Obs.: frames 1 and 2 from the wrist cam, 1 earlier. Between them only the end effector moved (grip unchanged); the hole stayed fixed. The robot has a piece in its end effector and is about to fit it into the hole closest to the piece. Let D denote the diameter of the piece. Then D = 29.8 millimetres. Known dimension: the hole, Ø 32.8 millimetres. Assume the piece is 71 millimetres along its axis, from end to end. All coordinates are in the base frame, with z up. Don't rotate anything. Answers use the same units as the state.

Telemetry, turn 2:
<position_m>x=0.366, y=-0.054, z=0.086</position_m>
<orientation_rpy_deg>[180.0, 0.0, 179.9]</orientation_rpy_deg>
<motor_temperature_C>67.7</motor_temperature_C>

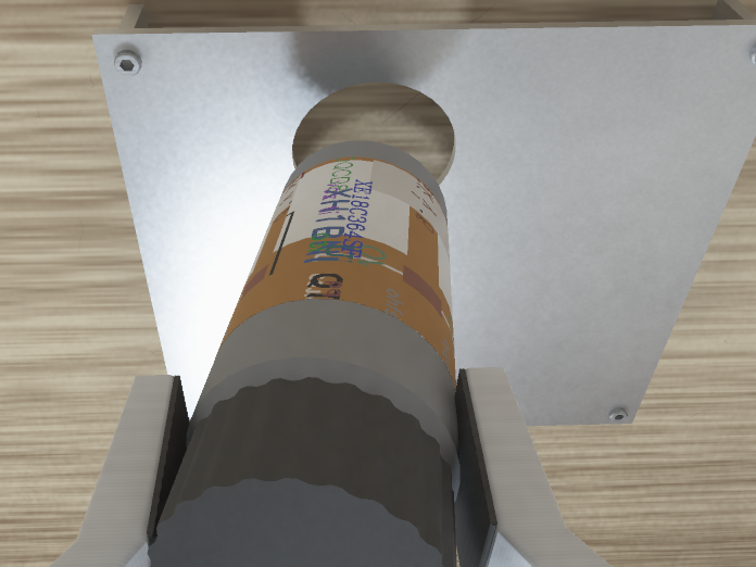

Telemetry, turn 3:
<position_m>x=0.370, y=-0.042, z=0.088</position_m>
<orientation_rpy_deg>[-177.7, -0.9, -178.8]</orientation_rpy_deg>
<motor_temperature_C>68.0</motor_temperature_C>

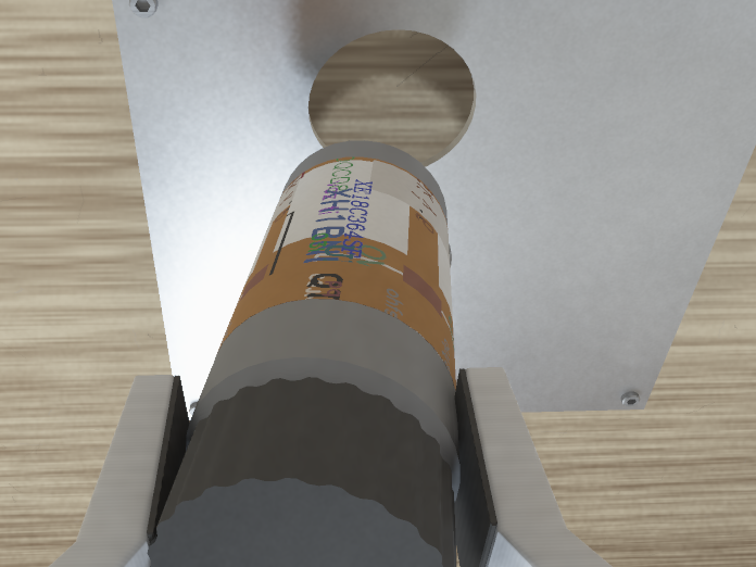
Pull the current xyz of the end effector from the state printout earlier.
x=0.370, y=-0.042, z=0.088
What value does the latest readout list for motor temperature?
68.0 C
